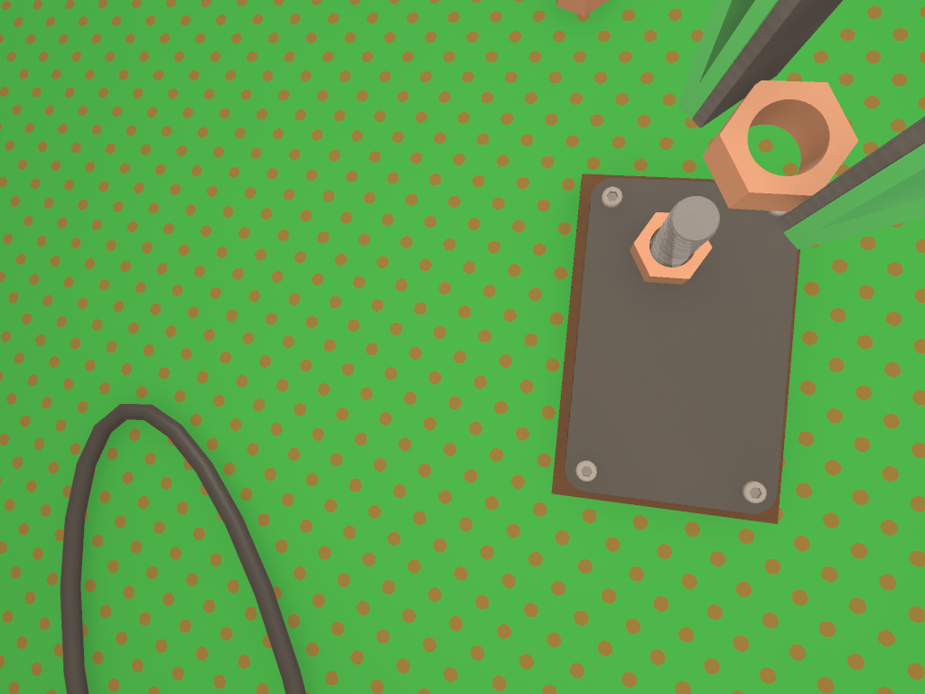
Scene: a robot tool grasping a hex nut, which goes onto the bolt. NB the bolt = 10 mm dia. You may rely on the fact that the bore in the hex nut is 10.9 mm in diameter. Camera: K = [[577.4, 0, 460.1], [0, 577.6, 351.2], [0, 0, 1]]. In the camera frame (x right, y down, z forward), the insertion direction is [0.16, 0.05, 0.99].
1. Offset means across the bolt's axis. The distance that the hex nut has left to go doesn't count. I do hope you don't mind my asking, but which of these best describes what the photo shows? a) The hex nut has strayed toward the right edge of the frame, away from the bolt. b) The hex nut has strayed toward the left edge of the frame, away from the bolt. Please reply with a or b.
a

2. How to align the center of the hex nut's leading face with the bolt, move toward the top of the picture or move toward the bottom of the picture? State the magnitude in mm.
1.0 mm down

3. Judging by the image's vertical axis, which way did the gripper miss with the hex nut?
Up

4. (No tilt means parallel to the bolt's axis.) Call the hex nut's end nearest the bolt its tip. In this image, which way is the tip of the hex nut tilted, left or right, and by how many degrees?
Left, 3 degrees

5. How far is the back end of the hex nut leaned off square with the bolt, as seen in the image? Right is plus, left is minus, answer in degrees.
3°

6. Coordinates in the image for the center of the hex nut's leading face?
(763, 159)

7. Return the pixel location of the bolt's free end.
(695, 218)

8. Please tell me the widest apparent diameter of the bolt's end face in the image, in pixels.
49

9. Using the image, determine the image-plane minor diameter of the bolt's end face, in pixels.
46

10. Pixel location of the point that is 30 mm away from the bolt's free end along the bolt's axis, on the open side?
(741, 164)

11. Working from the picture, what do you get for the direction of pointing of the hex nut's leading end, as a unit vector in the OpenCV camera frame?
[0.11, 0.03, 0.99]

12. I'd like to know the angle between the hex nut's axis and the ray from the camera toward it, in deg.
28

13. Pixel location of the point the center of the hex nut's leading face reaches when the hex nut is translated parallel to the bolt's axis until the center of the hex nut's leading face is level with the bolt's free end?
(713, 212)

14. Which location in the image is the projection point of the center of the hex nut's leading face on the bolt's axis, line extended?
(739, 167)
